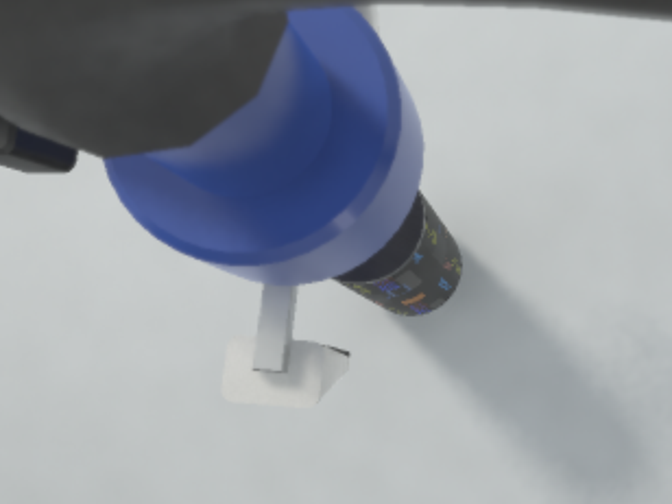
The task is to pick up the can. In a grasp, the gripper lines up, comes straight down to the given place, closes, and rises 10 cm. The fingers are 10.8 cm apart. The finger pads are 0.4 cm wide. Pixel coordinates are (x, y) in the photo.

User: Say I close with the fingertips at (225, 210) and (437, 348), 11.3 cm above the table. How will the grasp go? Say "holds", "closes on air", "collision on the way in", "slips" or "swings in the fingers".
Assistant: slips
